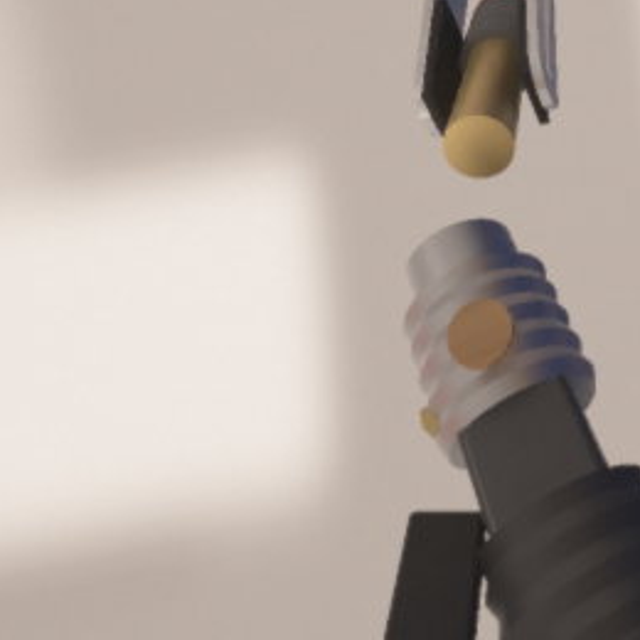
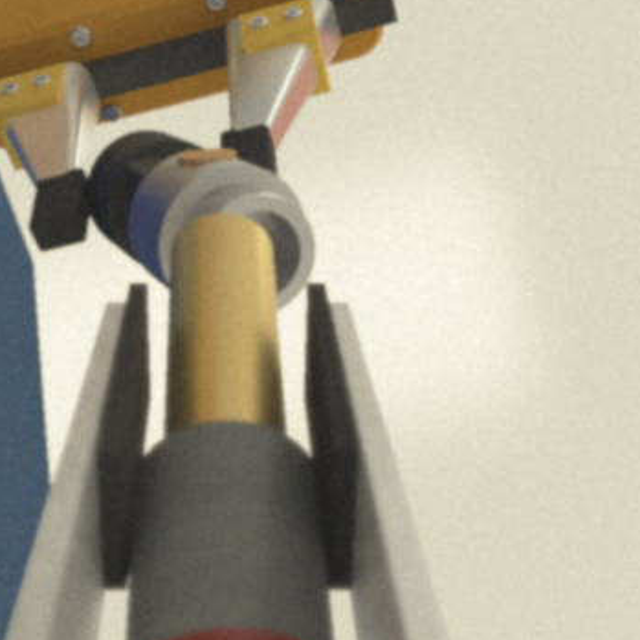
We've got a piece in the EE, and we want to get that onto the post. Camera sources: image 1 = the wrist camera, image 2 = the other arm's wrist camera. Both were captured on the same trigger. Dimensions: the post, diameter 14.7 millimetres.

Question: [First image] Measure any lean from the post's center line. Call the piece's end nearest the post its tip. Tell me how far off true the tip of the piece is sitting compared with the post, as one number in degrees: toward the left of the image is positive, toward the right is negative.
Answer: 28°
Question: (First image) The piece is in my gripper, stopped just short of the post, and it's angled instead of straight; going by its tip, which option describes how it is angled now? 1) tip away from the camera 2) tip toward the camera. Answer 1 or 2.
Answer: 2
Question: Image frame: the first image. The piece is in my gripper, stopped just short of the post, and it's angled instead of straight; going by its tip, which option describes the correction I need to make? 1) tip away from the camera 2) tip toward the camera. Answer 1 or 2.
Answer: 1
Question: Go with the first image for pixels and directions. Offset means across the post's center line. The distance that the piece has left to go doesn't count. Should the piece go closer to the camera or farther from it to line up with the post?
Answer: Closer
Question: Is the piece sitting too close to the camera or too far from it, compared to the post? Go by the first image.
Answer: Too far
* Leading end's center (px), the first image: (459,254)
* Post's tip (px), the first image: (478,147)
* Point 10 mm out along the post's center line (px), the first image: (472,174)
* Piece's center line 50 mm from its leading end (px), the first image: (571,542)
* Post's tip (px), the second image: (221,255)
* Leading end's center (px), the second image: (258,256)
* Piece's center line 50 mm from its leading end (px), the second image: (167,204)
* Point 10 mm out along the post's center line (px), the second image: (220,214)
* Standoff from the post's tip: 16 mm
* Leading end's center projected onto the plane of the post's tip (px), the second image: (262,321)
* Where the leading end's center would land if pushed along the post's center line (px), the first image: (470,204)
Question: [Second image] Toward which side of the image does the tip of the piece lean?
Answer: Right
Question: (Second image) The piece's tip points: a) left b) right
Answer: b
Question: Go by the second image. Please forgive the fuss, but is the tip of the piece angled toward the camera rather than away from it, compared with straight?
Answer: Yes
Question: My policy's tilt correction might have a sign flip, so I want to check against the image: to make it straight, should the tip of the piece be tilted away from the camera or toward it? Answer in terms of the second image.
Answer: The tip should be tilted away from the camera.
